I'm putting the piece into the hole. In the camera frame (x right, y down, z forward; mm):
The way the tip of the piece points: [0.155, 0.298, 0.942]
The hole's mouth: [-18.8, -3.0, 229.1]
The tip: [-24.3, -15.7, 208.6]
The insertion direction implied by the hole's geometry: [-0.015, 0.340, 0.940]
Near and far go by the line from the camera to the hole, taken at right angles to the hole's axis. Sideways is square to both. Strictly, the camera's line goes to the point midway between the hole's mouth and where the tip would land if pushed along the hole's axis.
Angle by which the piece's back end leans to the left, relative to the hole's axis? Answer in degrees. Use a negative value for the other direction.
10
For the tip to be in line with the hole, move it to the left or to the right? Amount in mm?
5 mm right
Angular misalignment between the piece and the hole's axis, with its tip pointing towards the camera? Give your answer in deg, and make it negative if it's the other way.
0
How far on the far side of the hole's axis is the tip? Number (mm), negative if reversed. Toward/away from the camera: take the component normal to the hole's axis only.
6
